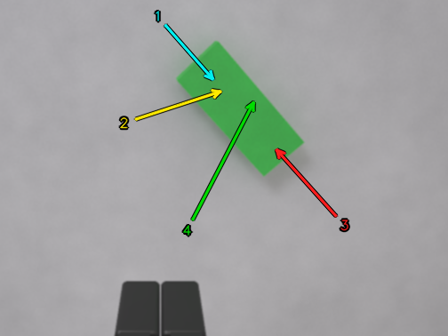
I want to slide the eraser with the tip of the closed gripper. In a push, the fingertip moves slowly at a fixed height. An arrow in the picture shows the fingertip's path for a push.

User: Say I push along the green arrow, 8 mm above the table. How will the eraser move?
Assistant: It slides, and turns counterclockwise by about 45° (seen from above).
